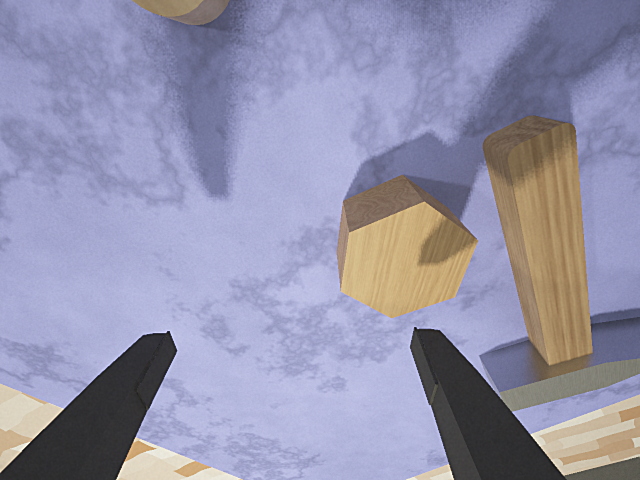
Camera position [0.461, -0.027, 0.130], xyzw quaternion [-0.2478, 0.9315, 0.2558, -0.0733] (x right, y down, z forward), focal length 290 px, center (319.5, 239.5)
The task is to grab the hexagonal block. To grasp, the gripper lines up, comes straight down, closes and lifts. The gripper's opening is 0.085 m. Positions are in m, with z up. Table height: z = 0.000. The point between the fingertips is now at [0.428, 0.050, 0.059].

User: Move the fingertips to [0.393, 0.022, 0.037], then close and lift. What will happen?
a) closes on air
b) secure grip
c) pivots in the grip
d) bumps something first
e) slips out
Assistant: a
